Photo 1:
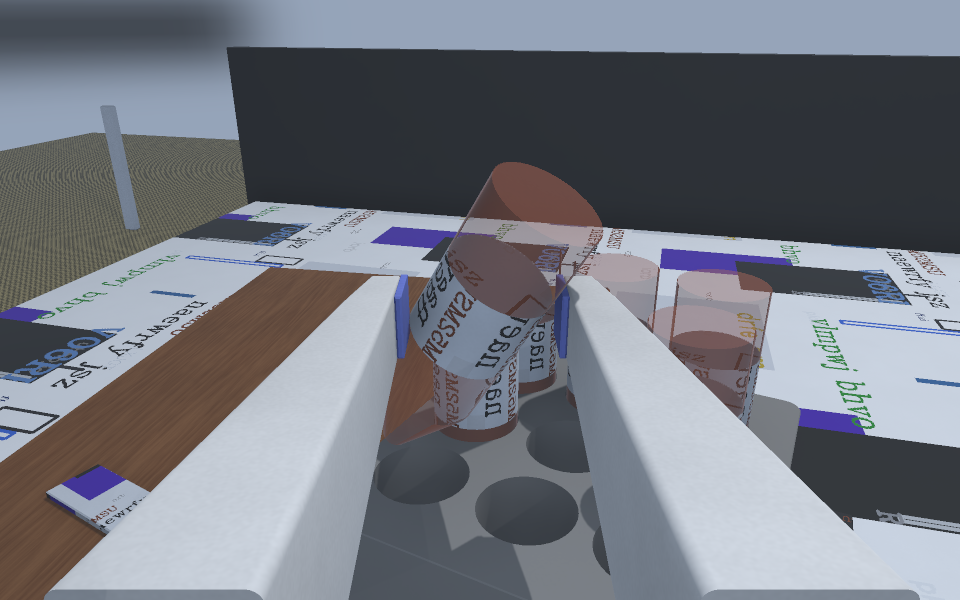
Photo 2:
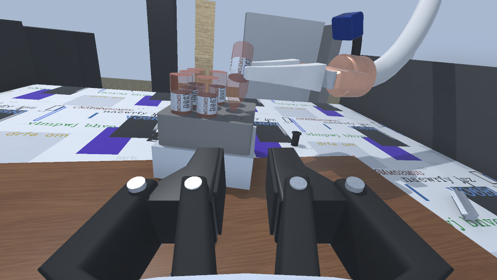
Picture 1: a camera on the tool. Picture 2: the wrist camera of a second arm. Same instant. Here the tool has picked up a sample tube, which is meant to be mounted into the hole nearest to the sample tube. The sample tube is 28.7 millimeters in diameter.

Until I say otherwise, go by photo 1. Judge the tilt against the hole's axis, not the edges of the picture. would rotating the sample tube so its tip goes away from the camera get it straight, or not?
no
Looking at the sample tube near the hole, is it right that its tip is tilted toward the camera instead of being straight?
No
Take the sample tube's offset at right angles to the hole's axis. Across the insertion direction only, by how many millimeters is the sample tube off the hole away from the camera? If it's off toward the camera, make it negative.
+3.2 mm
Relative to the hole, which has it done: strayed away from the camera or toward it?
away
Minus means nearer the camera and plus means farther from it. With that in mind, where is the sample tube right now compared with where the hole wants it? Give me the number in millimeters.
+3.2 mm
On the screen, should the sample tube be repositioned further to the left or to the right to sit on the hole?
It should be repositioned further to the right.
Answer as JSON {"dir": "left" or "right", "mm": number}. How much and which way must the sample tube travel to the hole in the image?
{"dir": "right", "mm": 7.6}
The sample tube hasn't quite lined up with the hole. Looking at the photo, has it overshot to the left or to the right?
It has overshot to the left.
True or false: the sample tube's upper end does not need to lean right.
true
